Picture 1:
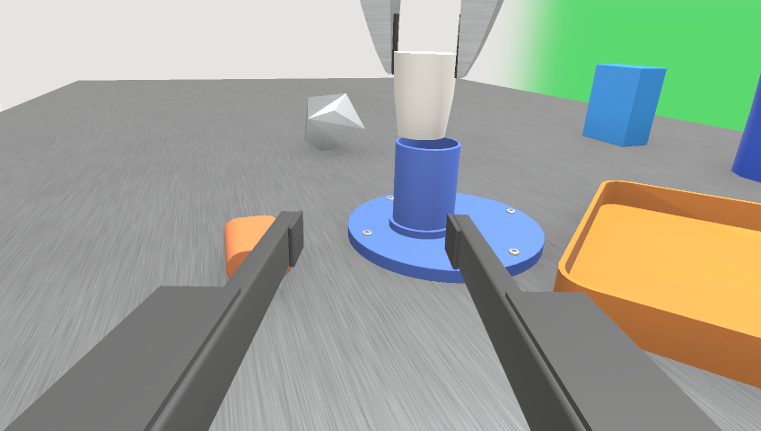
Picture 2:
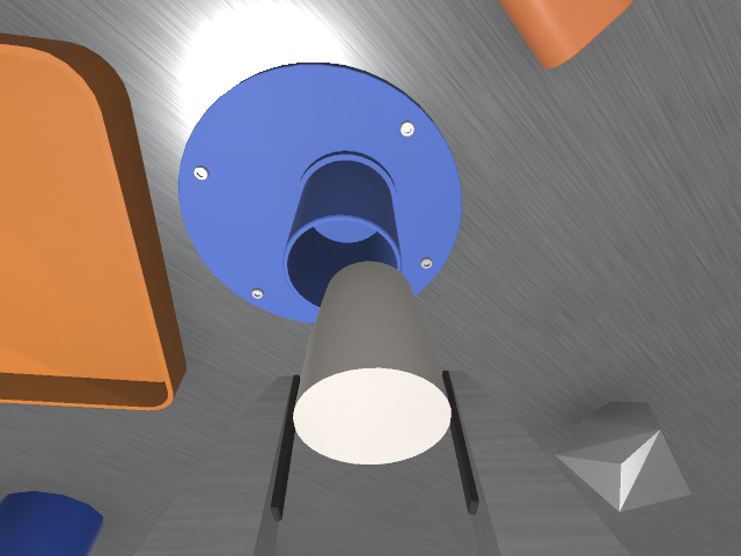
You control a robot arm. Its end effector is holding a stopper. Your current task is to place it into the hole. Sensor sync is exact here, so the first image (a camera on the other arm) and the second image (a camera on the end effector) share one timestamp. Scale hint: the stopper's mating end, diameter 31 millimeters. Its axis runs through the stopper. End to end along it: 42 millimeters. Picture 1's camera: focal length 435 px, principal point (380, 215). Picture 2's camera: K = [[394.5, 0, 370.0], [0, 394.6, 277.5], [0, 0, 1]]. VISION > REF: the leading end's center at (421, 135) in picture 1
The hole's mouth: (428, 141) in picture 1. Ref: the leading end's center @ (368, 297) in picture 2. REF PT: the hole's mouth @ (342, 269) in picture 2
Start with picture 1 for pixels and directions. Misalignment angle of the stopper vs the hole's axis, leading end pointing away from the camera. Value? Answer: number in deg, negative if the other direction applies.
0

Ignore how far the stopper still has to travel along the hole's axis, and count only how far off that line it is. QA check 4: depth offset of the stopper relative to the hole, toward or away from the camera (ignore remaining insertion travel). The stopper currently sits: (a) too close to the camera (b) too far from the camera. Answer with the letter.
b

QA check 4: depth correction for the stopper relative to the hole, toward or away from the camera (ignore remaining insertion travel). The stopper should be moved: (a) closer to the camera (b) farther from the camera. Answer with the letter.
a
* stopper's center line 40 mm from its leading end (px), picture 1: (425, 56)
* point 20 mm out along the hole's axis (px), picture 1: (430, 102)
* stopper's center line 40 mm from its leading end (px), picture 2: (372, 413)
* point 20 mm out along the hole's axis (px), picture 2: (339, 316)
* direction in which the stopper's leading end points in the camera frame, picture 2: [-0.02, -0.58, 0.82]
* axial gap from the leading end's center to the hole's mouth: 1.1 mm
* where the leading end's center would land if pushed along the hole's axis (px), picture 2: (368, 295)
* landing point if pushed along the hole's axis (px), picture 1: (421, 136)

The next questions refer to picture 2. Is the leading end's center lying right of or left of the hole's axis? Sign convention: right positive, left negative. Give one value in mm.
7.7
